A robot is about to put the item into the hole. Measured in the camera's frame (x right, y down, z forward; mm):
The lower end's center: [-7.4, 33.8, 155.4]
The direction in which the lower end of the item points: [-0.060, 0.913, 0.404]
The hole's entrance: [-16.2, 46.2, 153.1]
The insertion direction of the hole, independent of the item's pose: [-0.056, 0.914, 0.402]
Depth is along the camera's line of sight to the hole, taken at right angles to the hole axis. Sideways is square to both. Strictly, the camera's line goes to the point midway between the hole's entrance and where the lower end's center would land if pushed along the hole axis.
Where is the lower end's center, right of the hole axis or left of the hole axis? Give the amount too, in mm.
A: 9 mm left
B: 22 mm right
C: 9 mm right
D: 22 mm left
C
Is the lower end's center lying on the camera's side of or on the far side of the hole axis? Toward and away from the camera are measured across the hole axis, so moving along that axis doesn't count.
far side
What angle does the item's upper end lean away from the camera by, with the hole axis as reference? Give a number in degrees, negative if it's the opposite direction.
0
